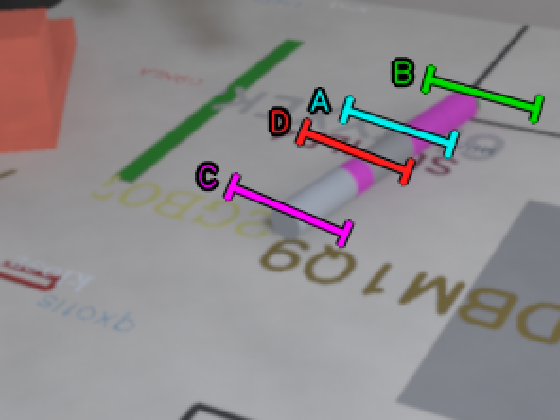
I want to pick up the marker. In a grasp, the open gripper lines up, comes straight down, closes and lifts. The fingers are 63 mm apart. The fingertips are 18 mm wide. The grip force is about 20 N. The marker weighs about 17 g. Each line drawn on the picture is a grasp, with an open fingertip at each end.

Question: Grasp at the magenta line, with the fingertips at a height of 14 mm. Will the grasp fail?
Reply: Yes
